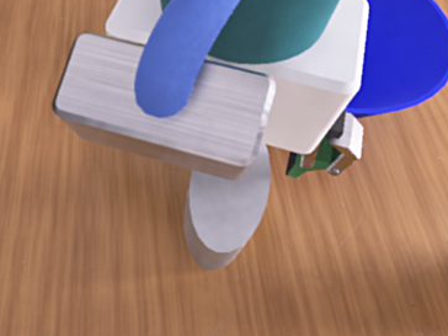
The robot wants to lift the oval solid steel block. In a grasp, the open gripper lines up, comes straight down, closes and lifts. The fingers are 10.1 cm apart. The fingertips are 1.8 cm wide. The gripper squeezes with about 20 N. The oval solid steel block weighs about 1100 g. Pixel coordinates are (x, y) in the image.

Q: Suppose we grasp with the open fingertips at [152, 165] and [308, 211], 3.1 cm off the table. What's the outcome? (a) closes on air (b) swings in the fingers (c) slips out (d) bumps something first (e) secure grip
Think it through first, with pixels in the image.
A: Way in: clear.
The fingers overlap it by 1.0 cm from their tips.
Width at the pads: 4.7 cm
Once gripped, the pads press on it head-on.
Weight: about 1100 g
Center of mass: [224, 193], 0.1 cm horizontally from the middle of where it's gripped
The pads can hold that.
Answer: e
